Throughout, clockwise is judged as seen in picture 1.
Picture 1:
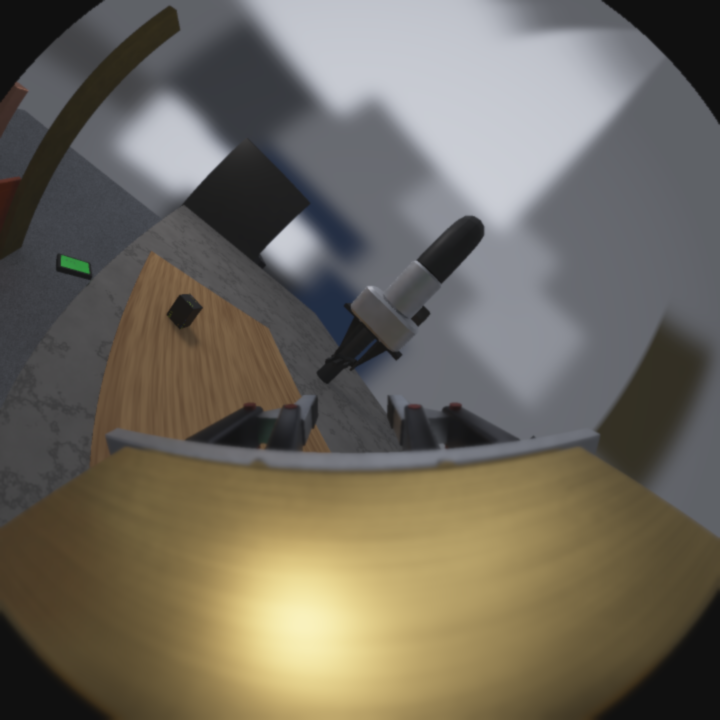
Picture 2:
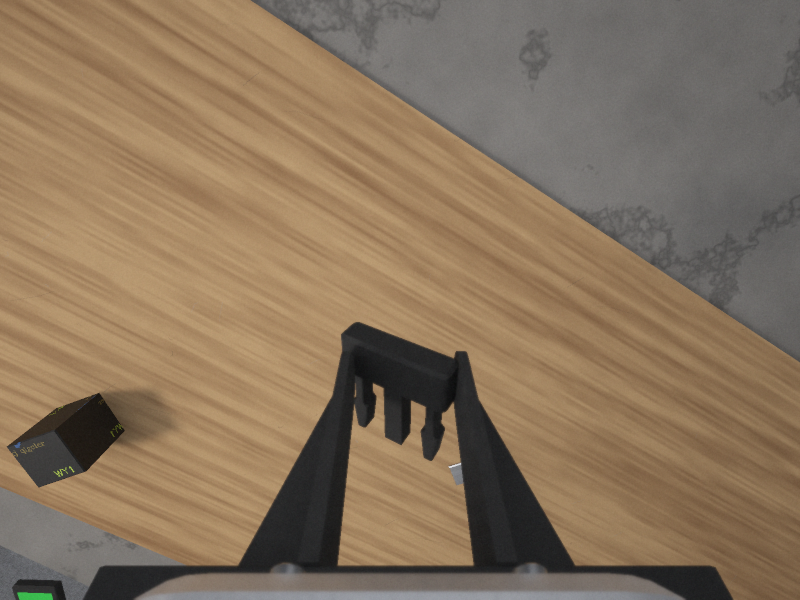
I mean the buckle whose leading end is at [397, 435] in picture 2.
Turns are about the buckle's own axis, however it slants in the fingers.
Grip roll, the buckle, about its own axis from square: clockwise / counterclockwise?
Counterclockwise

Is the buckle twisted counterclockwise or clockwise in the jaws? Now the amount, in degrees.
31° counterclockwise

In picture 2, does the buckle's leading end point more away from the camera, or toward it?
Away
